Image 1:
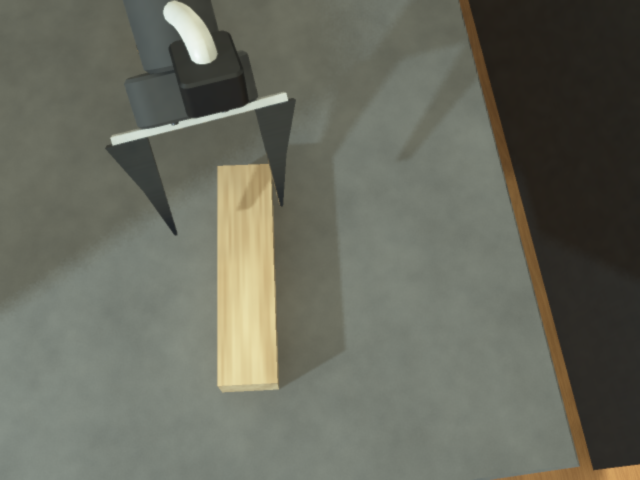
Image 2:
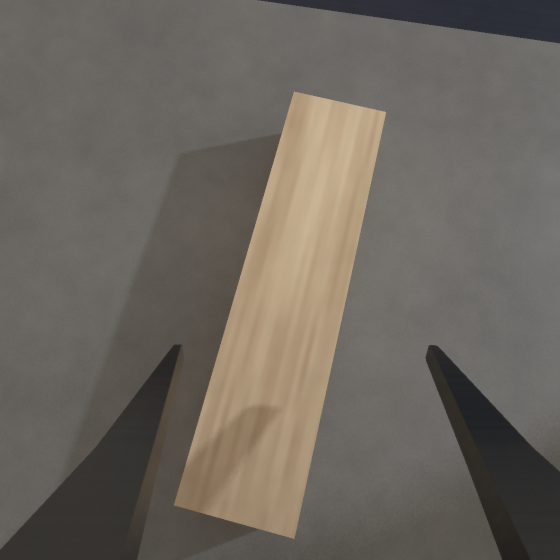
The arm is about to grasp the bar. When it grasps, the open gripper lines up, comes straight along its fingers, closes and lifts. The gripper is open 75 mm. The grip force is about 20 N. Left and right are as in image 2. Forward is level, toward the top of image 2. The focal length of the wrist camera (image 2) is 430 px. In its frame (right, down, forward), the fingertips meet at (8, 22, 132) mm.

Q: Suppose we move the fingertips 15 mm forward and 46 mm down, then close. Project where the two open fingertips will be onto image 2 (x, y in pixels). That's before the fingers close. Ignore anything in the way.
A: (206, 327) and (385, 328)

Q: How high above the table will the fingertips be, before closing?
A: 9 mm

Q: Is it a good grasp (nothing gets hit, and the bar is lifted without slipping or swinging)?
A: Yes.

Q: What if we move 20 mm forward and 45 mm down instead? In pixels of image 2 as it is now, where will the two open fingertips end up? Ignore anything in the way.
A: (207, 315) and (386, 316)

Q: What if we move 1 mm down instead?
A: (183, 350) and (426, 351)

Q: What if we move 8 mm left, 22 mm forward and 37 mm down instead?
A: (185, 306) and (371, 307)
